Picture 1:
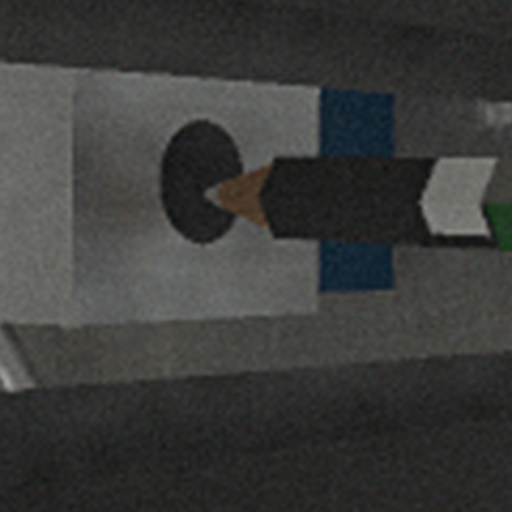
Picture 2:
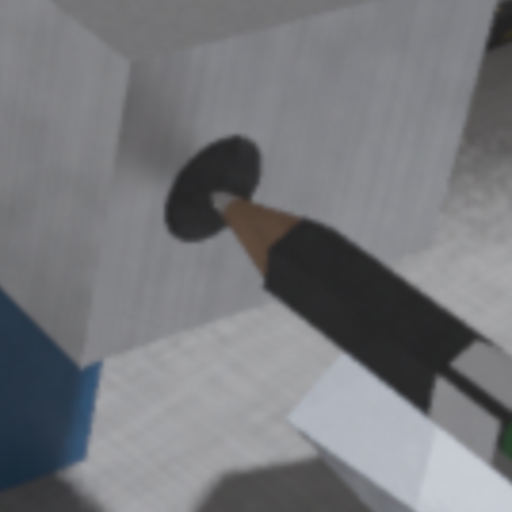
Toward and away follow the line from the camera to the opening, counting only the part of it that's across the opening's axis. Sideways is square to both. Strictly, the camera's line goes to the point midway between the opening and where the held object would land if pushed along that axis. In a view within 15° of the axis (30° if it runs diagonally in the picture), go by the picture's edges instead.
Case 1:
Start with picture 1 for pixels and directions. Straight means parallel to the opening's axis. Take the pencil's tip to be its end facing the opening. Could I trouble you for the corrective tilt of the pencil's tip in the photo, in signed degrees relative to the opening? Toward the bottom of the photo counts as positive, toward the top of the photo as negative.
+2°

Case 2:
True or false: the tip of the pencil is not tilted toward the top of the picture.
False

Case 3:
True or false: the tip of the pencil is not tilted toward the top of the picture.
False

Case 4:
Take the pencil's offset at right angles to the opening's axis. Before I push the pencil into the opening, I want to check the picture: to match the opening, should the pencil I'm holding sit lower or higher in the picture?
higher

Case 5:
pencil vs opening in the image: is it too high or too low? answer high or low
low

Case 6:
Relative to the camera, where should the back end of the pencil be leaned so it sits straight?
Away from the camera
